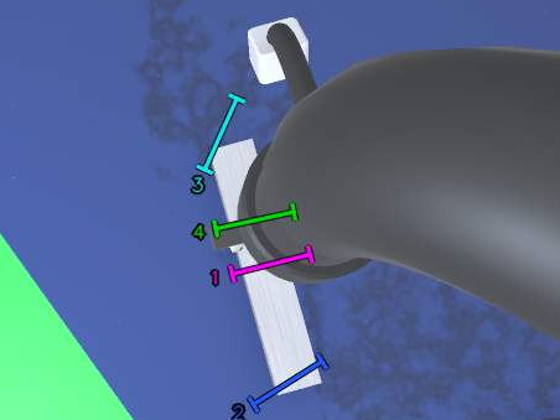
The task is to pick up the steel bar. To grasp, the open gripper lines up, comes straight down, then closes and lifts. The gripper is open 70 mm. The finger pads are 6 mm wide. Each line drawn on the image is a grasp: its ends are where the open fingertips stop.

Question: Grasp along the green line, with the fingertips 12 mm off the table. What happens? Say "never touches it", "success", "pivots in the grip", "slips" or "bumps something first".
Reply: pivots in the grip
